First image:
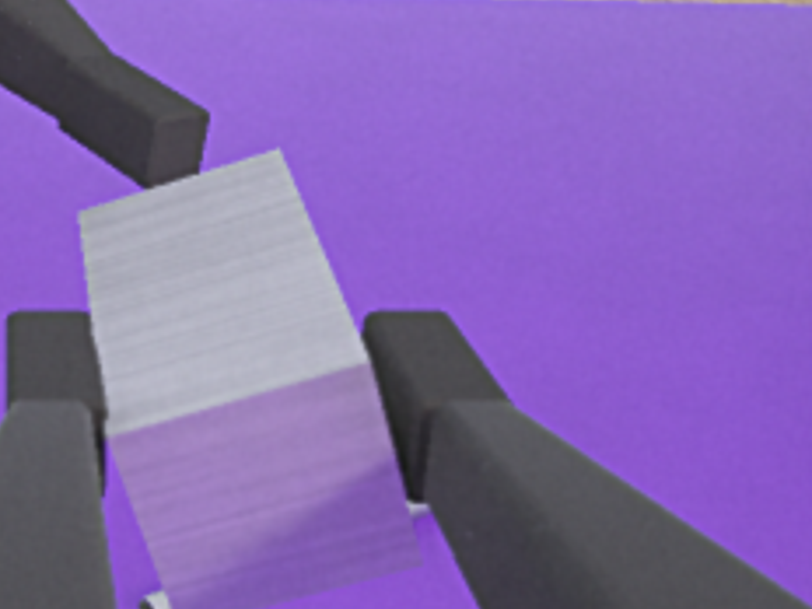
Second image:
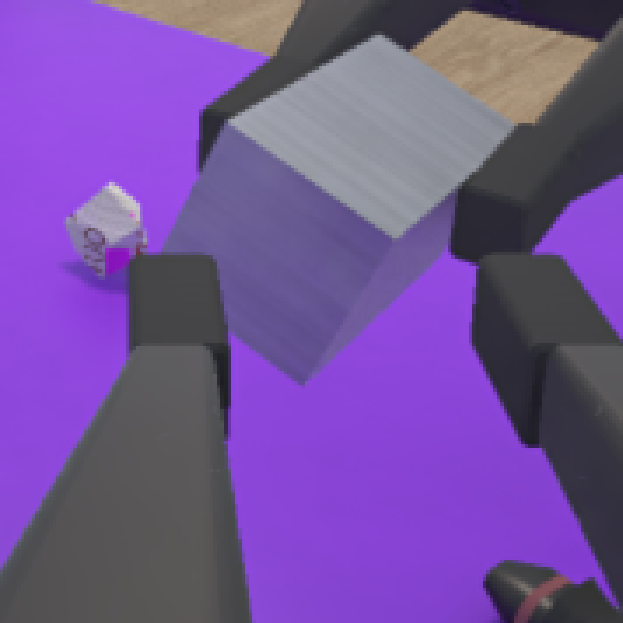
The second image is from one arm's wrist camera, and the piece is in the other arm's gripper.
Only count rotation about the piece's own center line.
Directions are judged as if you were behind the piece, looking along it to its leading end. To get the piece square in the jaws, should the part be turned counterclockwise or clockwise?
Clockwise

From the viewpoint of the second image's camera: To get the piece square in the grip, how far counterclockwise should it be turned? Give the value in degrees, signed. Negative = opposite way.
19

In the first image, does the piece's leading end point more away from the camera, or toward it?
Away

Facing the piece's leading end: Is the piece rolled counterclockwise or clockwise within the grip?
Clockwise

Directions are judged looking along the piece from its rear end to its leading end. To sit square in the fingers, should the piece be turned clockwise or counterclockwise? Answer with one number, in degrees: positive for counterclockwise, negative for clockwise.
-19
